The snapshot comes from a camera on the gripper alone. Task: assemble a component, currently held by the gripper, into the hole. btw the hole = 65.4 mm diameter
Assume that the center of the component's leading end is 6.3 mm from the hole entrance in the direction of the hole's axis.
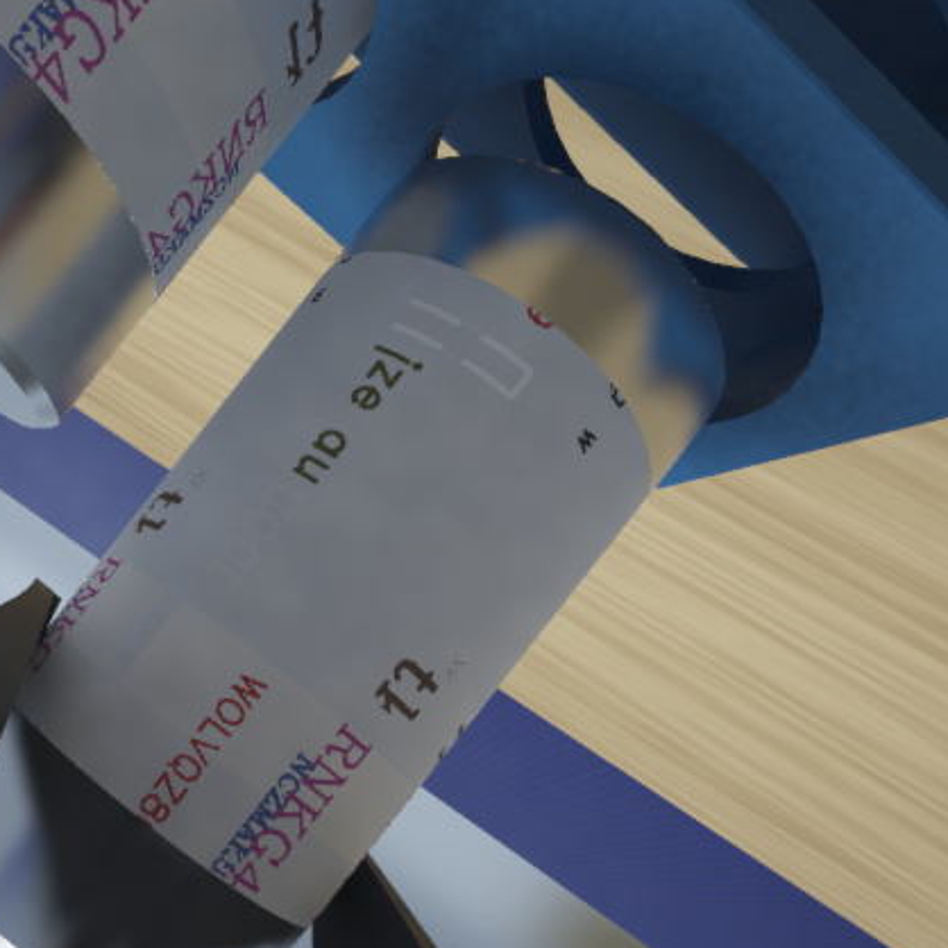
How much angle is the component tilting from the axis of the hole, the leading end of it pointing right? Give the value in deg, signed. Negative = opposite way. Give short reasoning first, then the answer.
Leading end at (540, 311)
50 mm back along its center line: (345, 559)
If it were straight, that would be at (343, 558)
The difference has a component of 2.3 px right
At about 6.28 px/mm, that's 2.3 / 6.28 = 0.4 mm
Its back end leans asin(0.4 / 50) = 0° that way
Answer: 0
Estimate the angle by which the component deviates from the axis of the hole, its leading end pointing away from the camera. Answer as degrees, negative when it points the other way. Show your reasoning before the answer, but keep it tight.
Leading end at (540, 311)
50 mm back along its center line: (345, 559)
If it were straight, that would be at (343, 558)
The difference has a component of 0.2 px away from the camera
At about 1.56 px/mm, that's 0.2 / 1.56 = 0.1 mm
Its back end leans asin(0.1 / 50) = 0° that way
Answer: 0
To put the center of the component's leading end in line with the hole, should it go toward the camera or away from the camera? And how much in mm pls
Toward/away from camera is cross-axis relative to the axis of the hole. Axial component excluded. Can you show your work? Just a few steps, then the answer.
Leading end at (540, 311), hole at (593, 277)
Gap along the axis ≈ 6.3 mm
Pushed straight in, it lands at (564, 280)
Its miss has a component of 18.8 px away from the camera
Scale that way ≈ 4.24 px/mm
Offset = 18.8 / 4.24 = 4.4 mm
Answer: 4.4 mm toward
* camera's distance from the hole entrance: 16.4 cm
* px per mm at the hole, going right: 6.5
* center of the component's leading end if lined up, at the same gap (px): (567, 309)
